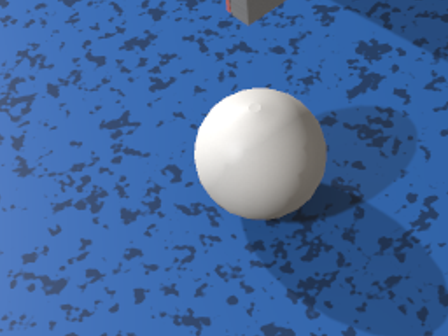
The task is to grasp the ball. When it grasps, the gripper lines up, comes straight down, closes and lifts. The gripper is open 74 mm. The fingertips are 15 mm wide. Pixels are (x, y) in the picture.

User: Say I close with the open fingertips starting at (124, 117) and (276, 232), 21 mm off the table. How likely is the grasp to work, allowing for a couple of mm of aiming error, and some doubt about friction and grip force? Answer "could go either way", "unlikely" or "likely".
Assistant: unlikely
